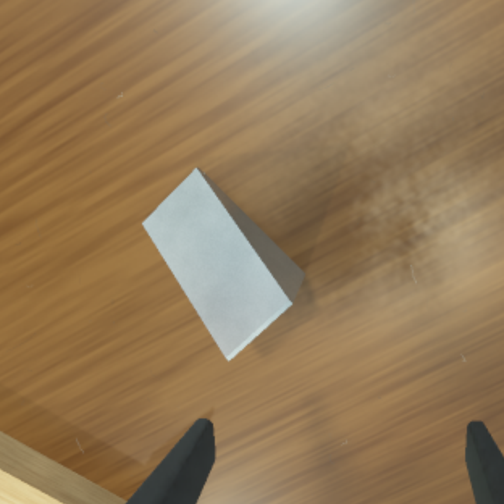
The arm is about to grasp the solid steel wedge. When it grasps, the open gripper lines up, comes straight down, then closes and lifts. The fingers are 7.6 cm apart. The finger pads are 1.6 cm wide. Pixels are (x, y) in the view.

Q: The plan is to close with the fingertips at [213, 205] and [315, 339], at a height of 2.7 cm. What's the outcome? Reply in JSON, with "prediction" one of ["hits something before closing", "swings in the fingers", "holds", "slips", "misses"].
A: {"prediction": "slips"}
